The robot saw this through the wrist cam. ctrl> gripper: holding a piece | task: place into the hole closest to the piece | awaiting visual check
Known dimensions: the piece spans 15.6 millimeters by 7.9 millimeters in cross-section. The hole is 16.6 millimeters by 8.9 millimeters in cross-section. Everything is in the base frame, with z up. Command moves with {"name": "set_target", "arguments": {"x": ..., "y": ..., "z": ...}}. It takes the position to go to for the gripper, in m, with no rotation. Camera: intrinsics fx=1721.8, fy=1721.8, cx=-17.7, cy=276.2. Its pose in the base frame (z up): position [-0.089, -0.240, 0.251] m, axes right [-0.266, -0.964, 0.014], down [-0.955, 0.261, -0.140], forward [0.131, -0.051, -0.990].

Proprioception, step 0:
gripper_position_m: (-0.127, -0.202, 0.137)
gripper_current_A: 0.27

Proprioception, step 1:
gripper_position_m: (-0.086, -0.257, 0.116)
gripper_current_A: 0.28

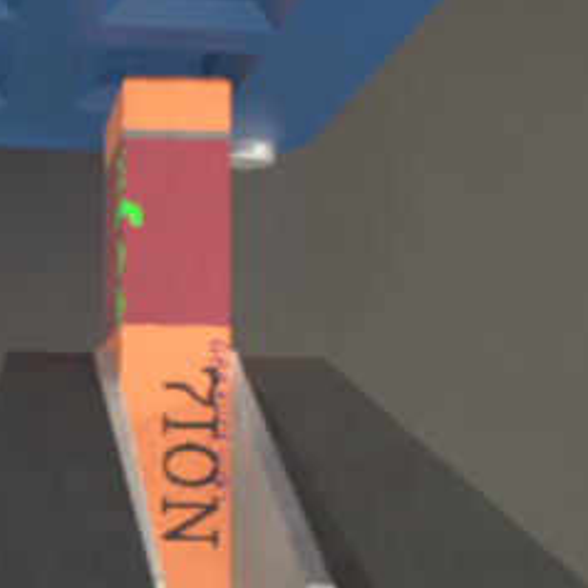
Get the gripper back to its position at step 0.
{"name": "set_target", "arguments": {"x": -0.127, "y": -0.202, "z": 0.137}}
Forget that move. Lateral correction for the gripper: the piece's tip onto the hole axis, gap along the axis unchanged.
{"name": "set_target", "arguments": {"x": -0.086, "y": -0.257, "z": 0.114}}
